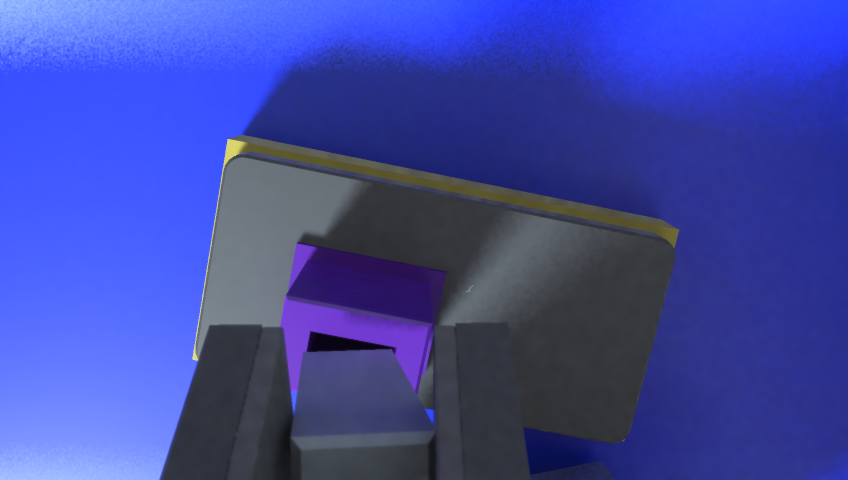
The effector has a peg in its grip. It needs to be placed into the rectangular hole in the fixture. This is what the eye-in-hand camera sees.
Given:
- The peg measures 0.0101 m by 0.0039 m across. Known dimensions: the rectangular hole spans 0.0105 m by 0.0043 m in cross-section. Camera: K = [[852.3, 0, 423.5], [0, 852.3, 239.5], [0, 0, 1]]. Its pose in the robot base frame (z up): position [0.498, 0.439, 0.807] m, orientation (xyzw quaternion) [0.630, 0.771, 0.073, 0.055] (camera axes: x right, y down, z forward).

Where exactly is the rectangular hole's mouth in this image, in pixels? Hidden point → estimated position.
(350, 356)

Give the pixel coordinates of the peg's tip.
(347, 366)

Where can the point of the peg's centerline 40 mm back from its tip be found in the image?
(365, 464)

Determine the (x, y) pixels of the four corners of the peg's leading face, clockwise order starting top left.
(309, 357), (385, 354), (385, 376), (309, 378)

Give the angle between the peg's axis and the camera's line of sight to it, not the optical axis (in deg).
10 degrees

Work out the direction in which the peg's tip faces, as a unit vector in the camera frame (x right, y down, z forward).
[-0.12, -0.02, 0.99]

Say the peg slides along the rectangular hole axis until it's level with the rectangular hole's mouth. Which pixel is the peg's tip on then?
(350, 355)

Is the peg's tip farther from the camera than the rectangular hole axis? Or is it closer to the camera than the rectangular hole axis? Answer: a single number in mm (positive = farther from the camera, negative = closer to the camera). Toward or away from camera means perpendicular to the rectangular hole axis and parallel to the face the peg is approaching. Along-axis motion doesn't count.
0

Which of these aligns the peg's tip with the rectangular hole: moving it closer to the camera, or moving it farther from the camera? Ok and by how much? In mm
0 mm

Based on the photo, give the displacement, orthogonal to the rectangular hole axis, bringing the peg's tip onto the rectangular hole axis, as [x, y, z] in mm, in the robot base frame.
[0.2, 0.0, 0.0]

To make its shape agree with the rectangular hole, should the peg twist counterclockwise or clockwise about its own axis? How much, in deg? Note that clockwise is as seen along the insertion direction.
Clockwise, 12 degrees

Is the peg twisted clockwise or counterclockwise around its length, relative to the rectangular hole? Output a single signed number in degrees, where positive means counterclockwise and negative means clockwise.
12

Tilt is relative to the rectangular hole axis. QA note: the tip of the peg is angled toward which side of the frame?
Left

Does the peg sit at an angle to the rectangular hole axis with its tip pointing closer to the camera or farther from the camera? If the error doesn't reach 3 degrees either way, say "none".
Farther

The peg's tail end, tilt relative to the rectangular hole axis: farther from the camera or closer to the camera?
Closer

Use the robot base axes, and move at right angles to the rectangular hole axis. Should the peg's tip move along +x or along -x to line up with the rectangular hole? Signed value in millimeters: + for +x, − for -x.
0

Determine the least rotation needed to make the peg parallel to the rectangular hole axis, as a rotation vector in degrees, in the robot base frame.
[4, 10, 0]
